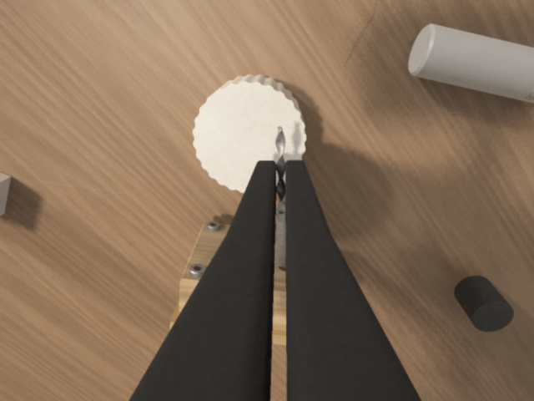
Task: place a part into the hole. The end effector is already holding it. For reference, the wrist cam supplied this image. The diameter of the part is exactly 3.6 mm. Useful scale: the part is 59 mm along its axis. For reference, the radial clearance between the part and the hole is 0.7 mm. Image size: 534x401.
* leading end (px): (281, 264)
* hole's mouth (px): (284, 267)
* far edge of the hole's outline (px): (285, 264)
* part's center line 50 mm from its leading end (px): (280, 152)
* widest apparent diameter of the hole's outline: 12 px
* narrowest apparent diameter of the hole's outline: 7 px
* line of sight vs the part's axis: 49°
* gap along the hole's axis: 1.3 mm
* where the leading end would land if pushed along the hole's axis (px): (281, 267)
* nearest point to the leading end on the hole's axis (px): (284, 265)

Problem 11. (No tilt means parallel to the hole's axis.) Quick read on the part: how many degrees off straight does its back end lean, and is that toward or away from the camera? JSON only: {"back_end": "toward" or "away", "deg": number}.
{"back_end": "toward", "deg": 7}

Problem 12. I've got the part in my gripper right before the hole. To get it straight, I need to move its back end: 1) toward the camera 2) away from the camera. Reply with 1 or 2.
2

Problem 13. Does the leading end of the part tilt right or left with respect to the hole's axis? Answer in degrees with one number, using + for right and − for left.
+8

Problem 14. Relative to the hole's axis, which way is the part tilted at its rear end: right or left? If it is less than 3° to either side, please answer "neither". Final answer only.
left
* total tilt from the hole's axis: 11°
